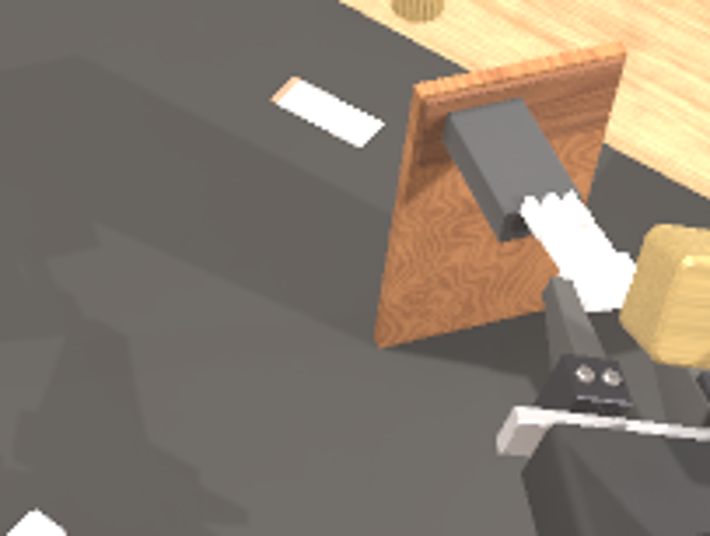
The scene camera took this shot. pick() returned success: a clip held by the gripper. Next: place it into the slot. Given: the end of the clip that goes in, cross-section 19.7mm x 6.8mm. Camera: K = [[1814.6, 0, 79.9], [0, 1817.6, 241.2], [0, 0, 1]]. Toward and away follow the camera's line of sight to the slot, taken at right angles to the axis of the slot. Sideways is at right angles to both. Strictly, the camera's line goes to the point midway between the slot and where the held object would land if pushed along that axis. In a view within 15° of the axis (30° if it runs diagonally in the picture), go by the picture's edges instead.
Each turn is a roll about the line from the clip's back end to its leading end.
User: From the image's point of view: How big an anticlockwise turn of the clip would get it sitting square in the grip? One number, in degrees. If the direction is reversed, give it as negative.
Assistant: 0
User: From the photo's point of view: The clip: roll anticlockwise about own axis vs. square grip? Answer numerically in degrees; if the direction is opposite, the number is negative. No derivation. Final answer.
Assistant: 0
